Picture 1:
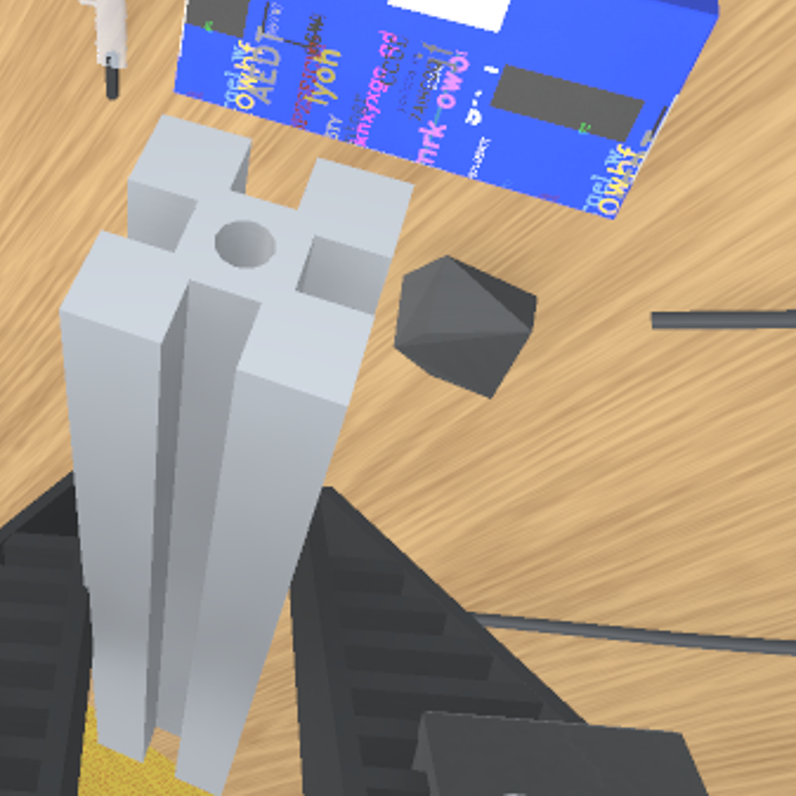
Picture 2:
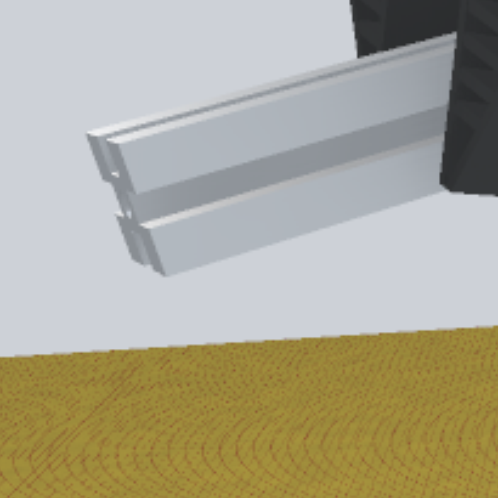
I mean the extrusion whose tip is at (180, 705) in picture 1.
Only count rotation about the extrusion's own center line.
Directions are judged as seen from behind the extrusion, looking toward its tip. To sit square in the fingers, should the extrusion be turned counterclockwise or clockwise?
counterclockwise
